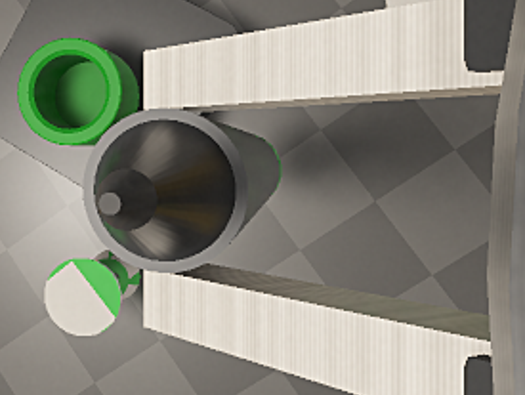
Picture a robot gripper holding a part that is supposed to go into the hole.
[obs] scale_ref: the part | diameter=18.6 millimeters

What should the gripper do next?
Move the part 45.5 mm left and 20.8 mm up in the image. Then push it straight in.
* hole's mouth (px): (68, 91)
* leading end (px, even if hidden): (242, 170)
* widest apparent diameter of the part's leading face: 68 px
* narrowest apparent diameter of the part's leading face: 65 px
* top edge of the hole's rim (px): (68, 53)
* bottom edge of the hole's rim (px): (68, 129)
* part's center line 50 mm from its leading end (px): (224, 174)
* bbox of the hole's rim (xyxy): [32, 53, 105, 128]
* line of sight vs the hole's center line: 15°
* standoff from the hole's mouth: 1.6 mm
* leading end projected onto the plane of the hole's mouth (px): (243, 169)
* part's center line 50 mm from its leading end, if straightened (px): (228, 175)
